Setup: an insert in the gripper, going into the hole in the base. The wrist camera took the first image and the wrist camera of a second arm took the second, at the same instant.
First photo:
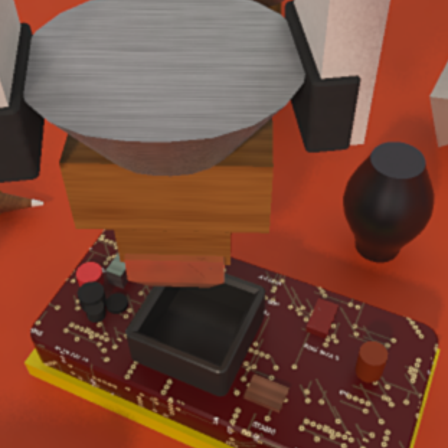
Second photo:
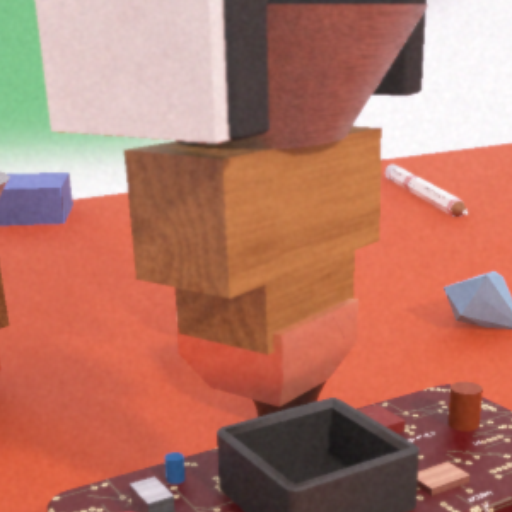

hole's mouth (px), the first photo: (196, 309)
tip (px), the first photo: (181, 262)
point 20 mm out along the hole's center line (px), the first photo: (192, 259)
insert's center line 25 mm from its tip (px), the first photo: (174, 189)
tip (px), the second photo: (270, 383)
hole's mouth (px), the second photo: (315, 438)
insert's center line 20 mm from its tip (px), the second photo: (267, 268)
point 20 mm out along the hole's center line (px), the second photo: (315, 330)
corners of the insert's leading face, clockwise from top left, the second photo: (210, 387), (263, 362), (329, 378), (279, 406)
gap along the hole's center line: 10 mm
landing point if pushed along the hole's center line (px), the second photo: (272, 436)
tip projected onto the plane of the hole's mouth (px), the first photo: (183, 286)
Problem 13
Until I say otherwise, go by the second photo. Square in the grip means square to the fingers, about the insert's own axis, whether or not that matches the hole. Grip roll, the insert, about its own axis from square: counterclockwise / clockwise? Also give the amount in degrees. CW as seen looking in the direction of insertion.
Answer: 9° clockwise
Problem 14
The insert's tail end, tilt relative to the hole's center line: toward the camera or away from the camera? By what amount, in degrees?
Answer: 1° away
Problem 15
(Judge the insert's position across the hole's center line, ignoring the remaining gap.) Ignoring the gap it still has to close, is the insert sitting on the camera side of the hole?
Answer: No
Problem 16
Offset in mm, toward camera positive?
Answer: -1 mm
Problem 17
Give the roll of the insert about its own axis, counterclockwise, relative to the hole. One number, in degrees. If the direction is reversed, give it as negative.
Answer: +22
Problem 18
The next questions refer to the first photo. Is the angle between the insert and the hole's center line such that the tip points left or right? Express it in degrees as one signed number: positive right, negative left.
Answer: -1
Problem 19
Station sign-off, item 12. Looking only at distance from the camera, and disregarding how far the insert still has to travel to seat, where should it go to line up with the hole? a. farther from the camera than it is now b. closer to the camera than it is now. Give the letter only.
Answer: b
